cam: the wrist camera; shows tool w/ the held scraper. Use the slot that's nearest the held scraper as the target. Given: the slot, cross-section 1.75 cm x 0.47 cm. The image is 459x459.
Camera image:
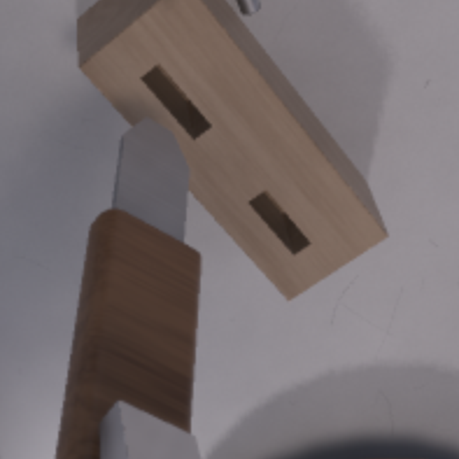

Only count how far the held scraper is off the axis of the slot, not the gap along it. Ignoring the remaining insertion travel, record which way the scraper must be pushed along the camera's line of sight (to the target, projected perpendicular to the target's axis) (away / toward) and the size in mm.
Away, 3.0 mm
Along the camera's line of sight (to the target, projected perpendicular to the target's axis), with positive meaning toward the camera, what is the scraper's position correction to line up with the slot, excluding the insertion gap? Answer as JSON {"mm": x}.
{"mm": -3.0}
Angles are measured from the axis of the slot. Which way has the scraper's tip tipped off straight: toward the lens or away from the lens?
Toward the lens, by 11°.
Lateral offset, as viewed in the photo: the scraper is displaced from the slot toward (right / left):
Left
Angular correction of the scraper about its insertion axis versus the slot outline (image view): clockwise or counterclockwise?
clockwise
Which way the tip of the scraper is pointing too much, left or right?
It points too much to the right.
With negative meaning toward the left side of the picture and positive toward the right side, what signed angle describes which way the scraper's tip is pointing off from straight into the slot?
+9°
